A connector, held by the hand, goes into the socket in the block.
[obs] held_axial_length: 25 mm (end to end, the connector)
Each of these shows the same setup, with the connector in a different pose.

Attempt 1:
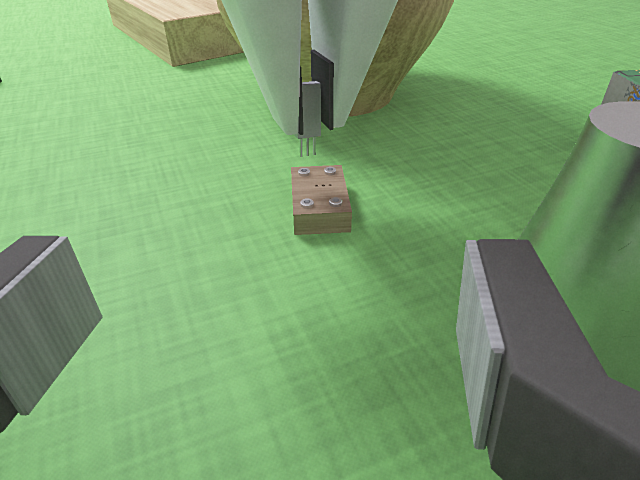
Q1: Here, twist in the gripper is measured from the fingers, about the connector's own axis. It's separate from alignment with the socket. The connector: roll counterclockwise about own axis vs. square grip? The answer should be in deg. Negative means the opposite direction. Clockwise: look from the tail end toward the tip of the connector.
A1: 2

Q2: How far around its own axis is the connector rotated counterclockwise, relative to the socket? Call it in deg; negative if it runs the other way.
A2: 18

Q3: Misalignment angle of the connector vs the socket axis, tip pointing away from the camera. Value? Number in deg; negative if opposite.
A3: -8
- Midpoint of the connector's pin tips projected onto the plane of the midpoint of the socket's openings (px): [308, 182]

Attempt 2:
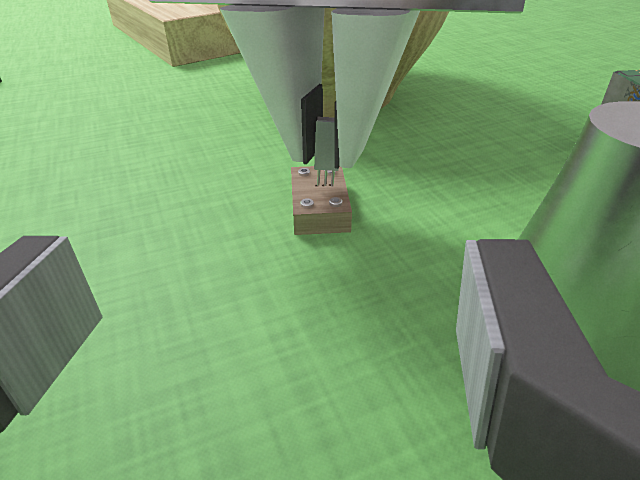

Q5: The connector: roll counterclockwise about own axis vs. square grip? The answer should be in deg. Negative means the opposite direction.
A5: 17

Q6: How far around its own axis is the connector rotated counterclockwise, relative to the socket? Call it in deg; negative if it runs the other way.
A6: -6

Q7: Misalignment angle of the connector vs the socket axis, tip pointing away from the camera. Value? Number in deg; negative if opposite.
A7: 0
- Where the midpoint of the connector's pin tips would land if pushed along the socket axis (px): [325, 190]

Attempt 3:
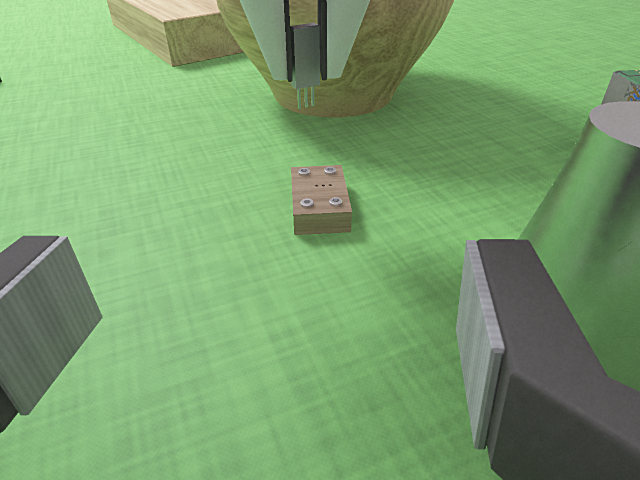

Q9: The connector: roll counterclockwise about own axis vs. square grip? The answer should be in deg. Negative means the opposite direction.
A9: 23

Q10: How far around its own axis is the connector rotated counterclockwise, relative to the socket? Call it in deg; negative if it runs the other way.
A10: 23

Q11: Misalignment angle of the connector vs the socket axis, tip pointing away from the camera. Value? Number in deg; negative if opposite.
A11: 0
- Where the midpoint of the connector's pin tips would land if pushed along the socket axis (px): [308, 184]

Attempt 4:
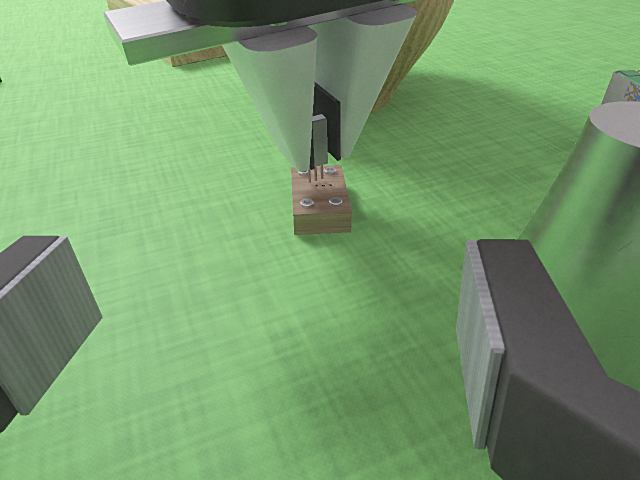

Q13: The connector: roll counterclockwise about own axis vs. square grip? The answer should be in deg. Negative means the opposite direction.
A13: -5

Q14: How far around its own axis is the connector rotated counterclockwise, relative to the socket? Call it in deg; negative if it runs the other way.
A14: 19

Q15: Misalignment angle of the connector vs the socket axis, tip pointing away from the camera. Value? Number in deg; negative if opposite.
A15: 5
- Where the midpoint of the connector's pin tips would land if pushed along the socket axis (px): [316, 182]

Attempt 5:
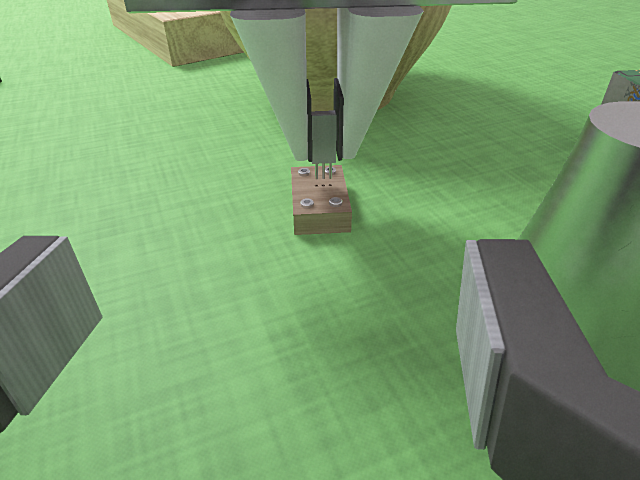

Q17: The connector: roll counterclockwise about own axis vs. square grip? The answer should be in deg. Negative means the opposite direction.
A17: 0

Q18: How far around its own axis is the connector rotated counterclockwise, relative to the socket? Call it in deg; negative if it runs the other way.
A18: 0

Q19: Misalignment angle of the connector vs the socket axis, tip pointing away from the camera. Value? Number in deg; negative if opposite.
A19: 0
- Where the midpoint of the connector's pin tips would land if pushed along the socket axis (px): [323, 185]

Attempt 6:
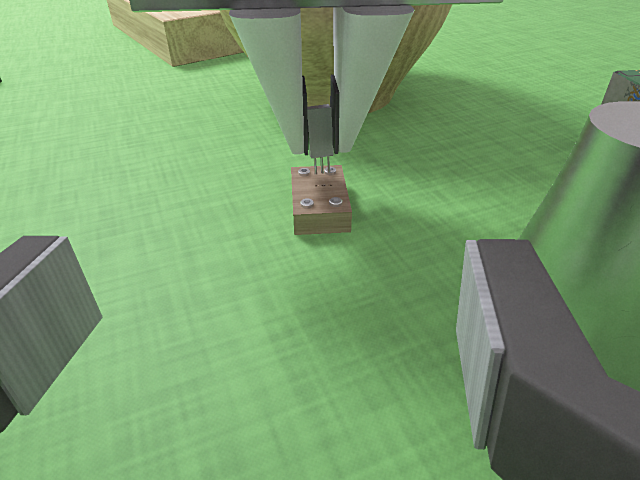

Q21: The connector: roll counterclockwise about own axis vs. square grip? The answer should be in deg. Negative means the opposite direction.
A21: 7

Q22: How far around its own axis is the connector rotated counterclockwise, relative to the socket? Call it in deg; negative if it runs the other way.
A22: 7

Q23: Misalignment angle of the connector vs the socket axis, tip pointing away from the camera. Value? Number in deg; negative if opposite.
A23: -6
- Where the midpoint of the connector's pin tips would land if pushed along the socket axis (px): [322, 177]

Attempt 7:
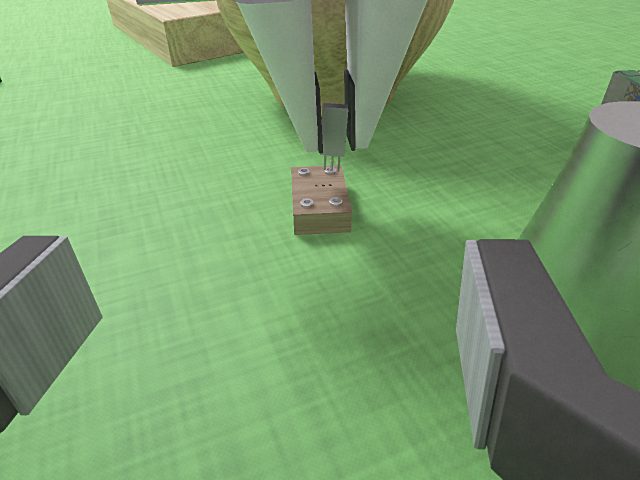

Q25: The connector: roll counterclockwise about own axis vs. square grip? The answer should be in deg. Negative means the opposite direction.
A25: -10

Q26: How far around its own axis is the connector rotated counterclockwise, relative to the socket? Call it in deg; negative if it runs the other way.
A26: -10

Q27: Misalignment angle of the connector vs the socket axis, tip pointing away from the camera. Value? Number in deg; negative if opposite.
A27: 4
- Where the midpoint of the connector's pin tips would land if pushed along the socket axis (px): [331, 183]

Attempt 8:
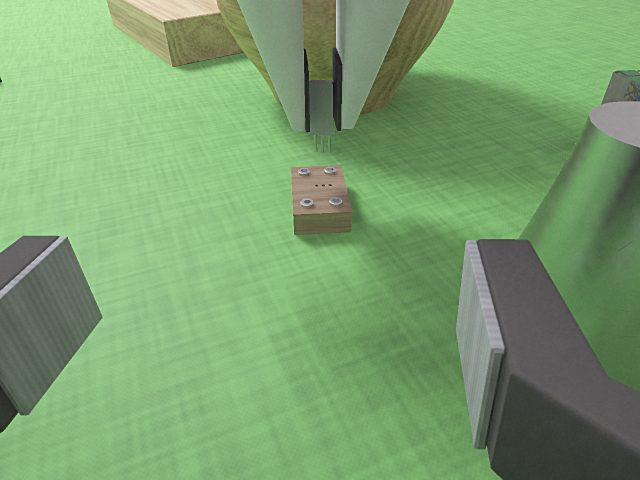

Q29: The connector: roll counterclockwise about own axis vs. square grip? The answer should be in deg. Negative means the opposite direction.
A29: -14

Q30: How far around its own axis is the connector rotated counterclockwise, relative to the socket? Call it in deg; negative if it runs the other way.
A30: -14

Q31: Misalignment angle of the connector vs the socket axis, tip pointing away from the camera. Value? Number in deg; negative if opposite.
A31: -4
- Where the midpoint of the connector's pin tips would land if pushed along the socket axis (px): [322, 179]
